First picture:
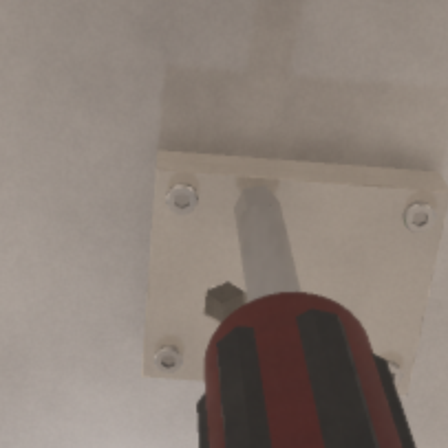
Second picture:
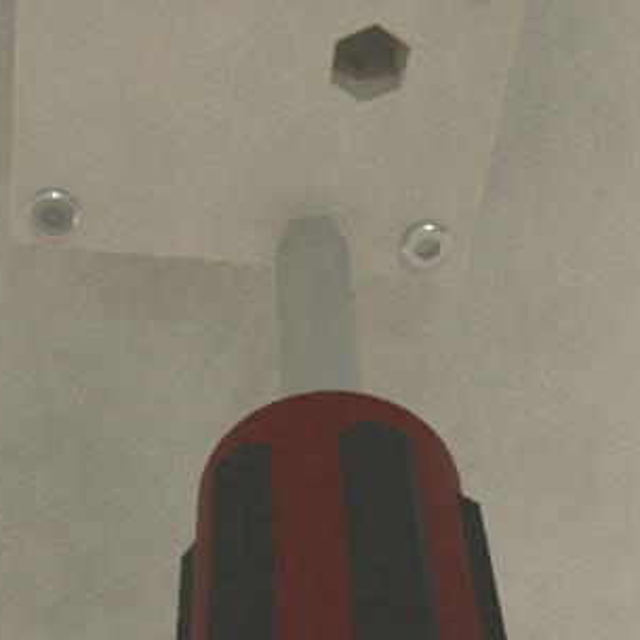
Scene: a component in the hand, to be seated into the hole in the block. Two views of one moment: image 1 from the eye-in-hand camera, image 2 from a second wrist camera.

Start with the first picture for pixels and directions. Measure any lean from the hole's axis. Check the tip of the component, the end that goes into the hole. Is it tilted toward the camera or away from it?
Toward the camera

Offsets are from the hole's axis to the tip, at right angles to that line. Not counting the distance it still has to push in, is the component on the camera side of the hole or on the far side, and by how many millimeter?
On the camera side, 21.4 mm.

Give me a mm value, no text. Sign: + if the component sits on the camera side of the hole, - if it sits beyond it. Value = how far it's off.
21.4

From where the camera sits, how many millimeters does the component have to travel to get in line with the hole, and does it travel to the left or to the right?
8.4 mm, to the left

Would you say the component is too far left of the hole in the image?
No

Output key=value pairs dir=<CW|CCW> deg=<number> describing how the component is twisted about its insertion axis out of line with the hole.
dir=CW deg=18

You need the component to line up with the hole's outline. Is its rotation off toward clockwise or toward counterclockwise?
It's off toward clockwise.
